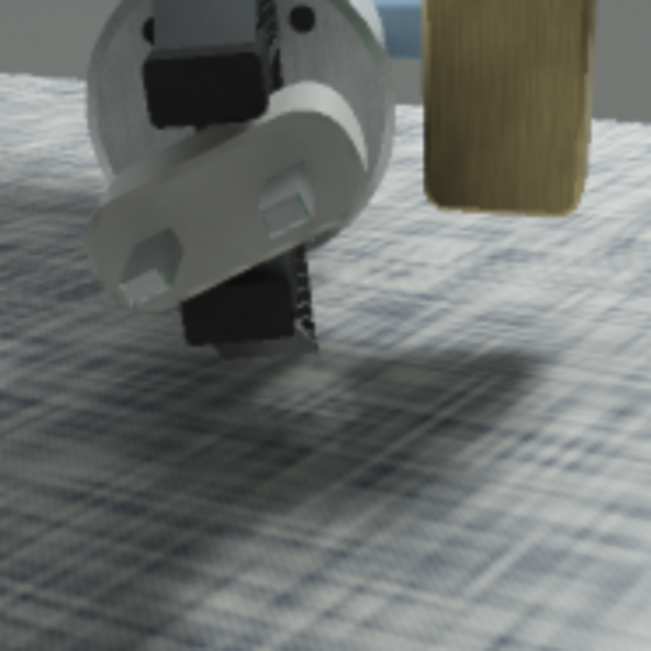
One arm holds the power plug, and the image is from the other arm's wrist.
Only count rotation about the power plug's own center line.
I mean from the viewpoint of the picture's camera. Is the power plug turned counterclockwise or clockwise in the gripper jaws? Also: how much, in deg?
21° counterclockwise
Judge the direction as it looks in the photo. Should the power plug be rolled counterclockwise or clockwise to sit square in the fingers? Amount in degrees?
21° clockwise
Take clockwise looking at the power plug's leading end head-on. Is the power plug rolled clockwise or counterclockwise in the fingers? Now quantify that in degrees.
21° counterclockwise
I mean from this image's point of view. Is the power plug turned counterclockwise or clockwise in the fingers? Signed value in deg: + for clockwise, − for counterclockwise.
-21
